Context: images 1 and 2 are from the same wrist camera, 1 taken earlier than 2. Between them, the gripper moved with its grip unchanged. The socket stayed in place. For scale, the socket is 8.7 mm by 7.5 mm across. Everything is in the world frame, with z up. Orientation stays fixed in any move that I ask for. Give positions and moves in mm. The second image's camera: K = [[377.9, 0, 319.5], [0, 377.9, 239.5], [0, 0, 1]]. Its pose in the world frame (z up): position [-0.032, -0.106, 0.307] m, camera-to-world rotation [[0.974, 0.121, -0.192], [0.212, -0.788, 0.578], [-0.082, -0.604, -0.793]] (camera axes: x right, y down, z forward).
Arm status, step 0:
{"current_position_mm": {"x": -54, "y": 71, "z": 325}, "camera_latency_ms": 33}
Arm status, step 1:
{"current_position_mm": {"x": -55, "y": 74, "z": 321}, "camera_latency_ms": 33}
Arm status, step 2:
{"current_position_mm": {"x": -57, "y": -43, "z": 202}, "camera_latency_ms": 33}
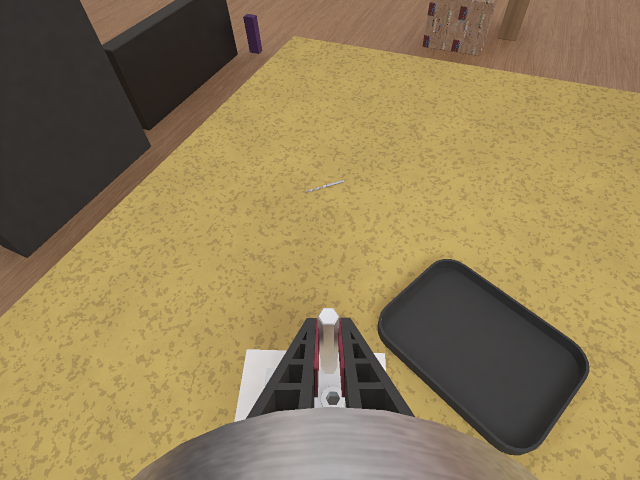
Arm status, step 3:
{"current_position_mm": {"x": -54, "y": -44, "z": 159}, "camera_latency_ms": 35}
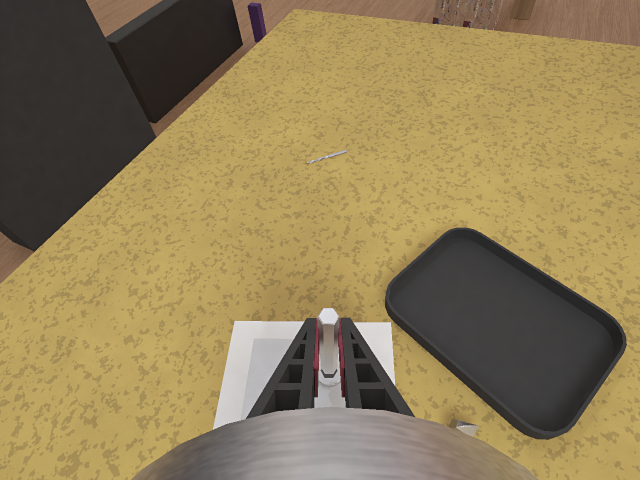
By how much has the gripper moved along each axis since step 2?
{"x": 3, "y": -1, "z": -43}
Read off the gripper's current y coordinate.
-44
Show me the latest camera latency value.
35 ms
